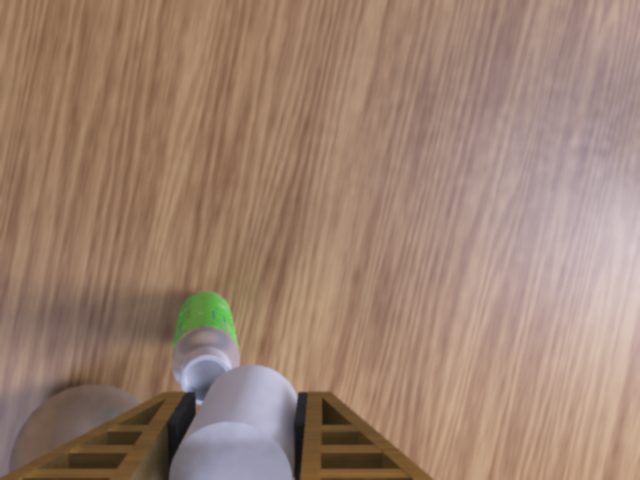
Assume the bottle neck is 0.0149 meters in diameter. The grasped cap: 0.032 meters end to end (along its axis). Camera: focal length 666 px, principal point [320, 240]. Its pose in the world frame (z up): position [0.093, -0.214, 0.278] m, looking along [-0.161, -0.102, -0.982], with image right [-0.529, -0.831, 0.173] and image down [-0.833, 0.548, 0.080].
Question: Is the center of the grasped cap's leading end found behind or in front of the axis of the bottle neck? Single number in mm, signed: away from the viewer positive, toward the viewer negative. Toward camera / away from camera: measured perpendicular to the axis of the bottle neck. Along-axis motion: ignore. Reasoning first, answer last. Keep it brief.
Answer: Leading end at [251, 411], bottle neck at [206, 380]
Gap along the axis ≈ 52.0 mm
Pushed straight on, it lands at [238, 351]
Its miss has a component of 24.4 px toward the viewer
Scale that way ≈ 3.39 px/mm
Offset = 24.4 / 3.39 = 7.2 mm
Answer: -7.2

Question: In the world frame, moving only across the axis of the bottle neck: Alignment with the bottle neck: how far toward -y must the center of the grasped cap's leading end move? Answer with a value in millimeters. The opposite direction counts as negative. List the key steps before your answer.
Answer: Move to the right ≈ -10.1 mm, along [-0.45, -0.89, 0.00]
Move away from the viewer ≈ 7.2 mm, along [-0.89, 0.45, 0.00]
y: -10.1 × -0.89 + 7.2 × 0.45 = 12.2 mm
Answer: -12.2

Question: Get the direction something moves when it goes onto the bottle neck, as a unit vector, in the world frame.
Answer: [0.00, 0.00, -1.00]

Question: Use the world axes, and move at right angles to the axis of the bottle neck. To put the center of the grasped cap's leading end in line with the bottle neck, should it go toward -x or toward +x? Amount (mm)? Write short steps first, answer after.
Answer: Move to the right ≈ -10.1 mm, along [-0.45, -0.89, 0.00]
Move away from the viewer ≈ 7.2 mm, along [-0.89, 0.45, 0.00]
x: -10.1 × -0.45 + 7.2 × -0.89 = -1.9 mm
Answer: -x, 1.9 mm

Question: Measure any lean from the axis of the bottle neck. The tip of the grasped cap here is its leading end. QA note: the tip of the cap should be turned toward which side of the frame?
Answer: Left

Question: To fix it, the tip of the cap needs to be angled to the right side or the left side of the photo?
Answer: It needs to be angled to the left side.

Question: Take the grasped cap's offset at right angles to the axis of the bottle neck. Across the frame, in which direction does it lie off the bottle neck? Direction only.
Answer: right

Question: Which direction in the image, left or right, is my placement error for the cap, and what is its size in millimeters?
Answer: Right, 10.1 mm

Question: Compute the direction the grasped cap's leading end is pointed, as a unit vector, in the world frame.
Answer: [-0.07, -0.17, -0.98]

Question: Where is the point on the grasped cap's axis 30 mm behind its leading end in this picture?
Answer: [232, 477]

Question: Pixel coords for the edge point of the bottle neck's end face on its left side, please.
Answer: [180, 384]

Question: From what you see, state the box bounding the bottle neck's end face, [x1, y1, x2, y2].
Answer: [180, 355, 232, 405]

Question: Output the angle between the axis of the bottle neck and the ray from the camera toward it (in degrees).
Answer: 16 degrees
